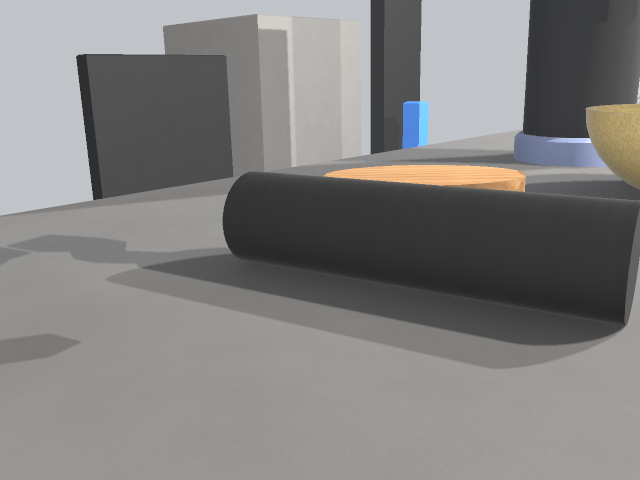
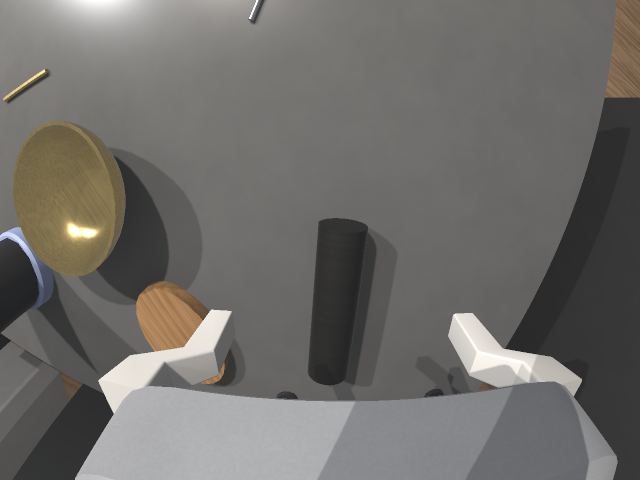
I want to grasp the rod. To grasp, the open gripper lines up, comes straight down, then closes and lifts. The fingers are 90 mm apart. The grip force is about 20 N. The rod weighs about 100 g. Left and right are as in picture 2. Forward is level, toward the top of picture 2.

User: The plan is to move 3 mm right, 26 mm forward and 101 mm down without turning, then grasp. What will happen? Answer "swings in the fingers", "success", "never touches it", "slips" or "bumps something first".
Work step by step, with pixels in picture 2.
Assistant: Open fingertips: (274, 205) and (407, 209)
Their height above the table: 17 mm
Way in: clear.
Between the pads: nothing. They close 5 mm to the side of it.
Answer: never touches it

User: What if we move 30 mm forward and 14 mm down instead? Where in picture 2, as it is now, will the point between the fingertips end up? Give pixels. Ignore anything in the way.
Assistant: (345, 245)

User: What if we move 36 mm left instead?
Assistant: (255, 326)

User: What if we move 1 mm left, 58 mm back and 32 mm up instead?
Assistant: (339, 471)

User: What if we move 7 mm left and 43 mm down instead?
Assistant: (327, 280)

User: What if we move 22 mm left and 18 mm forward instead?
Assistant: (288, 287)

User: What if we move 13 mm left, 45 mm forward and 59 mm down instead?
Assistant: (316, 189)

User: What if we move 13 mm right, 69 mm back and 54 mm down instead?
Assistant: (355, 367)

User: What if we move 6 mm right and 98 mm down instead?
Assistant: (345, 245)
